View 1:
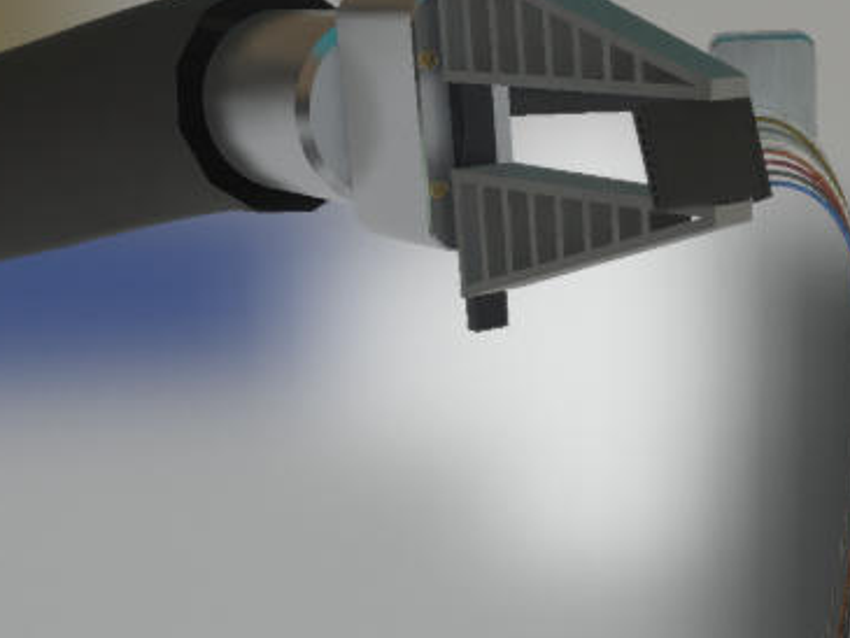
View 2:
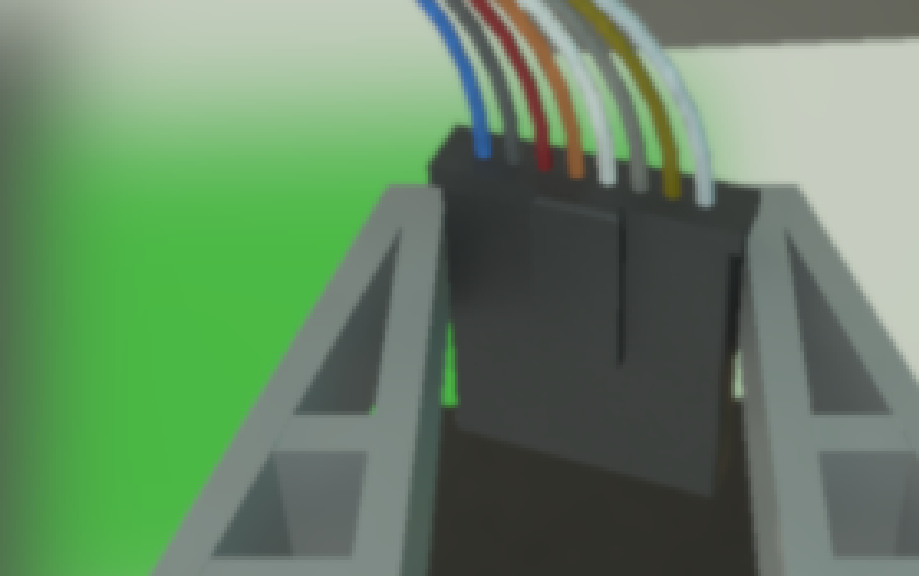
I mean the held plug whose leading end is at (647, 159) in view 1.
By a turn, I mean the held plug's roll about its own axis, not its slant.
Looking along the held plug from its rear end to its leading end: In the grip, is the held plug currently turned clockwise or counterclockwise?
Clockwise
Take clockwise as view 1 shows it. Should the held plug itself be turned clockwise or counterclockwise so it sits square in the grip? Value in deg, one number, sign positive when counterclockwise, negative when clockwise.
-19
